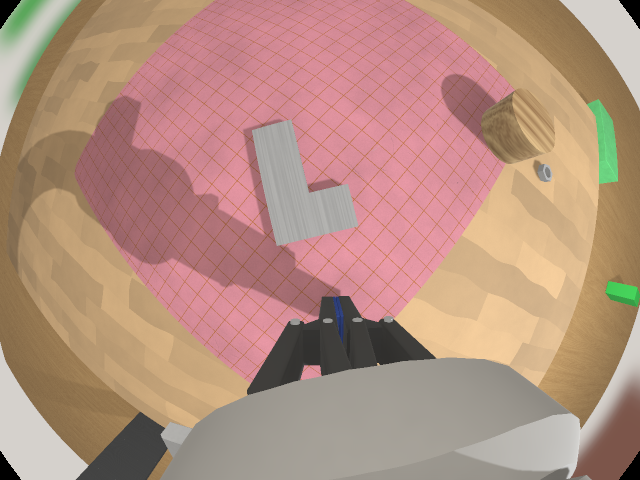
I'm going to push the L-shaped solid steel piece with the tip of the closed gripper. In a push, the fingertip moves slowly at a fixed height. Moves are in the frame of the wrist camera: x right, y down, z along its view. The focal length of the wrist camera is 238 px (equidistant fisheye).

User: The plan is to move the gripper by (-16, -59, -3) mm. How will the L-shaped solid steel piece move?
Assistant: It slides along with almost no turn.
